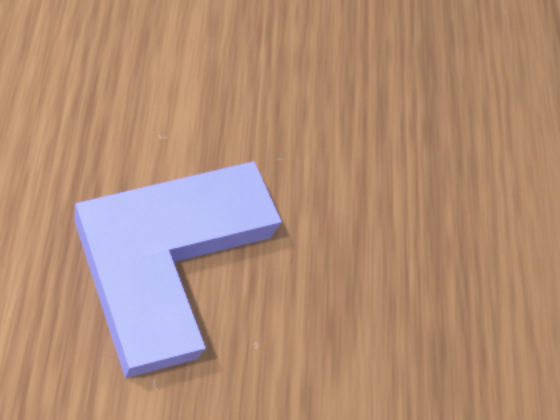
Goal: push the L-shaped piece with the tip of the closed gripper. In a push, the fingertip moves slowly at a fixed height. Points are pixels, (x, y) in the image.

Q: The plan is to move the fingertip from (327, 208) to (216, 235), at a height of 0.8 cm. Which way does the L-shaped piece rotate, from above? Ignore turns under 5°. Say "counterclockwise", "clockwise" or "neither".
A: neither
